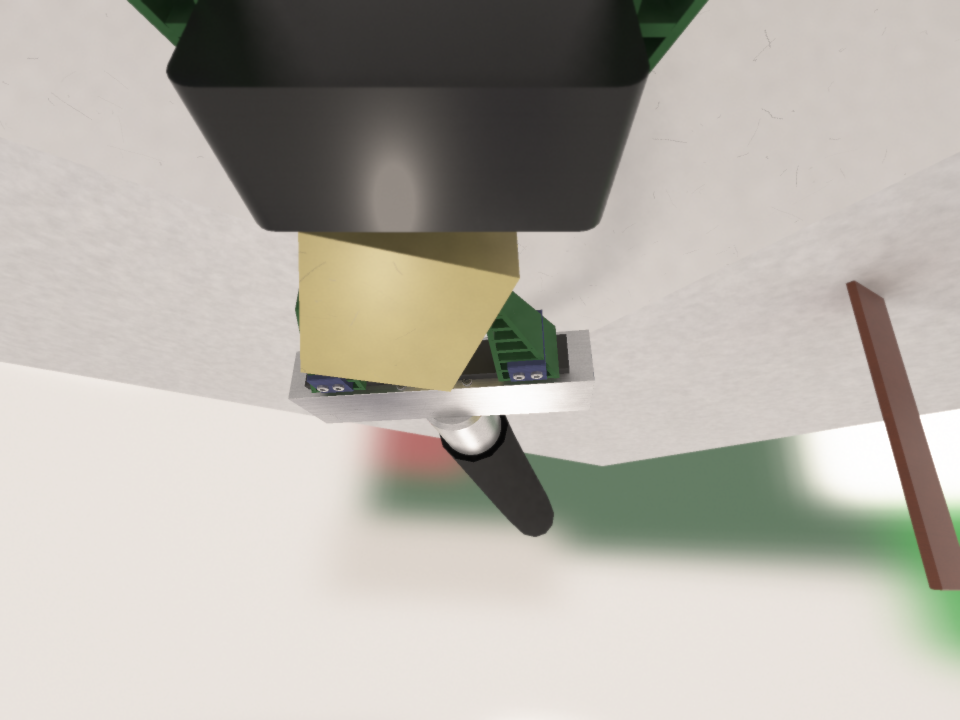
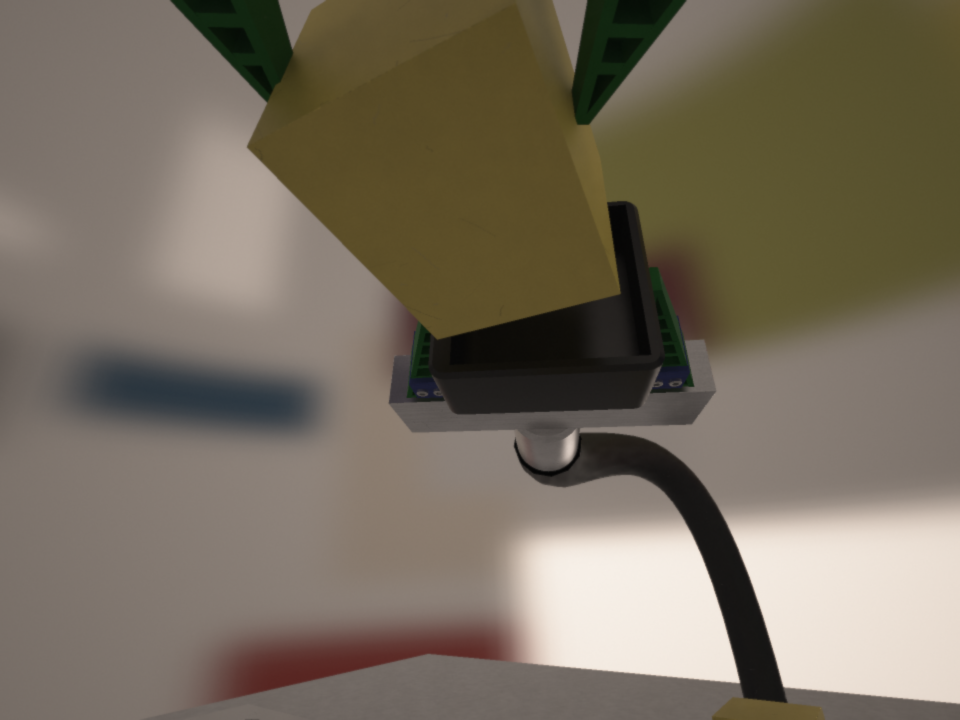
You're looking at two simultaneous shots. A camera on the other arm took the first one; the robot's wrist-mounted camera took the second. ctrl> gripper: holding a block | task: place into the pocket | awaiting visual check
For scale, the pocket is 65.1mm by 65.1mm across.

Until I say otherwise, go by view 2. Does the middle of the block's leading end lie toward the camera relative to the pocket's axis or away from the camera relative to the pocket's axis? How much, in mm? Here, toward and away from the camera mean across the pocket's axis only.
away, 0.5 mm

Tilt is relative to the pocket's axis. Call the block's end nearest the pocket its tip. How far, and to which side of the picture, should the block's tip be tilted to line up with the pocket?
18° to the left

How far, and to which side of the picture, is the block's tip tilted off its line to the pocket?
18° to the right

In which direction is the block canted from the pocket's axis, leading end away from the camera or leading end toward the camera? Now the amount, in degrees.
toward, 4 degrees

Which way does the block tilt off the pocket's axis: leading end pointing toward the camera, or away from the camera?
toward

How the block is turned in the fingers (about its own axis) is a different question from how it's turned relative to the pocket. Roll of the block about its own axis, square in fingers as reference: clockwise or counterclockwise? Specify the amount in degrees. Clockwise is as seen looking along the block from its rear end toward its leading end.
clockwise, 1 degree

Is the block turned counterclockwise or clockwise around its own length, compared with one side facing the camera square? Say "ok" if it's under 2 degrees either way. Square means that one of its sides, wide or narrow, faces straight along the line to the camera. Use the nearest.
clockwise
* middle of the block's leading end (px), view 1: [422, 180]
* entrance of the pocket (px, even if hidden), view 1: [441, 125]
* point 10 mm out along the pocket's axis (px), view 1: [444, 158]
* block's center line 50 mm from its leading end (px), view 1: [394, 285]
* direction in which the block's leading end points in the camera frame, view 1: [0.31, -0.47, -0.83]
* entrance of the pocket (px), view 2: [543, 279]
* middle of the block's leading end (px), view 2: [520, 247]
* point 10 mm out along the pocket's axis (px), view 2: [542, 261]
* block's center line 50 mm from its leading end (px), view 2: [445, 113]
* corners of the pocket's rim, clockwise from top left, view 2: [457, 219], [625, 204], [651, 355], [449, 364]
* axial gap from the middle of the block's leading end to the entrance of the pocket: 17.6 mm
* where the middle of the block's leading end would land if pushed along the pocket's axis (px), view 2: [524, 280]
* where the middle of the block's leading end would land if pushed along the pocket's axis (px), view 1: [414, 126]
